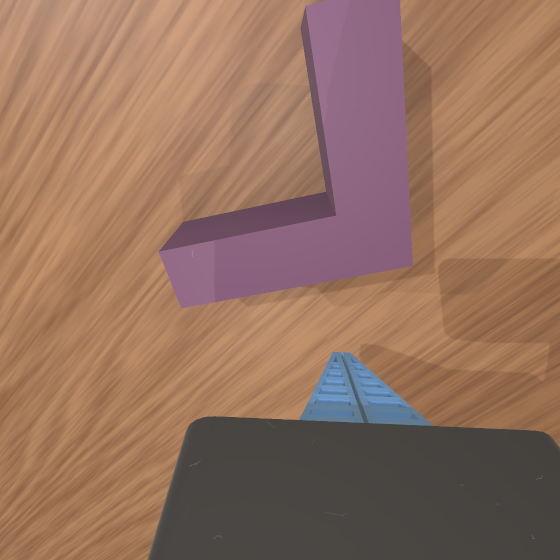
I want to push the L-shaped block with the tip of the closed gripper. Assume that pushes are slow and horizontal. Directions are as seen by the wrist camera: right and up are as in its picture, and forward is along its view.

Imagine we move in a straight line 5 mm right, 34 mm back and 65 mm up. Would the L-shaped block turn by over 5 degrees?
Yes.

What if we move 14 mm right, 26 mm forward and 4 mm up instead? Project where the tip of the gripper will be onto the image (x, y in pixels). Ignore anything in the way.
(359, 338)

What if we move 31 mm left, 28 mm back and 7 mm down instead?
(262, 398)
